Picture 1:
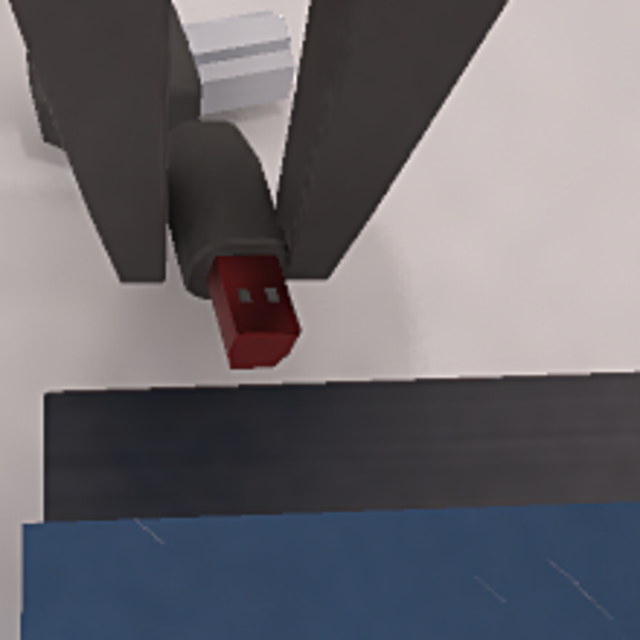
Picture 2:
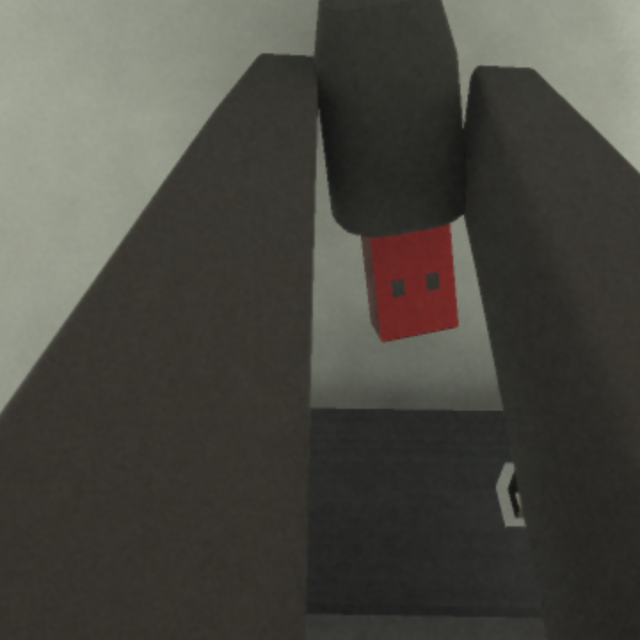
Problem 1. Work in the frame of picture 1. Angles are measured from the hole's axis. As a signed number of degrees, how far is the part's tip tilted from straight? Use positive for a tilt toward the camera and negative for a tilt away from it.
+2°

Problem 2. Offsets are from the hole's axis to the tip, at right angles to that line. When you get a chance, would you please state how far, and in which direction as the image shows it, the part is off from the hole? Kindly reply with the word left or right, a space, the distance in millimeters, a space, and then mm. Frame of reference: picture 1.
left 15.9 mm

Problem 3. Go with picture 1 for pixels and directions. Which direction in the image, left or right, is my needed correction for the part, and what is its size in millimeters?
Right, 15.9 mm

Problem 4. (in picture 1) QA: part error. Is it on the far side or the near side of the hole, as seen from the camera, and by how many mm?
Far side, 3.4 mm

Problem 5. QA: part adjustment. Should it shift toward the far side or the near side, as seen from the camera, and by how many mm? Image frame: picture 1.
Near side, 3.4 mm

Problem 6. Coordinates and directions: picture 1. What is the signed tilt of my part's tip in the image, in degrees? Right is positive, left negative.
9°

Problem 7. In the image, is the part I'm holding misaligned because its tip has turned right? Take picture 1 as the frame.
Yes
